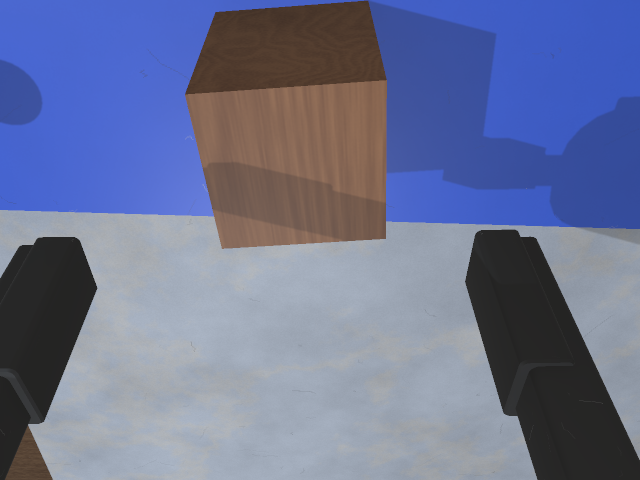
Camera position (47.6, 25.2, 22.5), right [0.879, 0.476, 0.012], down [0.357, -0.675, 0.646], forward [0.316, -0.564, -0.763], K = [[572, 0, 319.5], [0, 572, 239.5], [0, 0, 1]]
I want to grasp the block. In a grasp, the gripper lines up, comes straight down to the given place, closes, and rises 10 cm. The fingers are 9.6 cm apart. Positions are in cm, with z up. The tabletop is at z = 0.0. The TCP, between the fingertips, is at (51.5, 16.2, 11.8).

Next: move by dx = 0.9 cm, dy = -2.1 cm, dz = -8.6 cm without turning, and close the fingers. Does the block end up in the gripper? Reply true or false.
true
